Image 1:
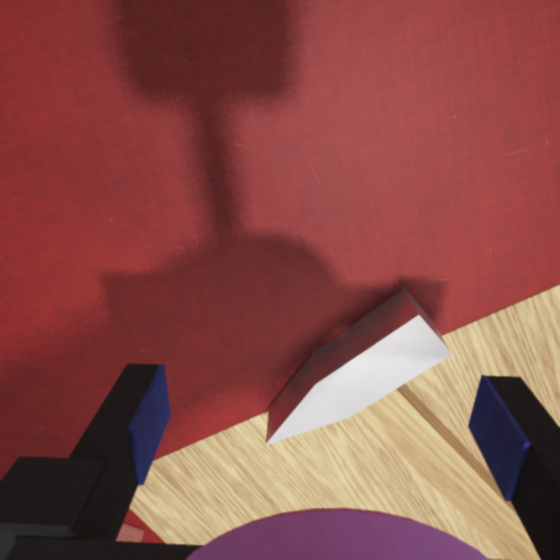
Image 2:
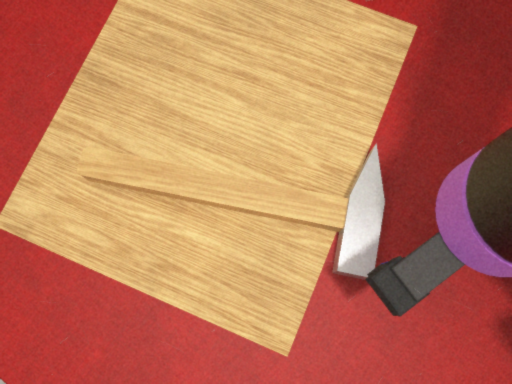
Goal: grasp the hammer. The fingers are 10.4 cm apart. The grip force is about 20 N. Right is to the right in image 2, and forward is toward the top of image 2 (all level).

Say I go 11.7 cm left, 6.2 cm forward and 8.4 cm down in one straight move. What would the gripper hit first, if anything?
The hammer
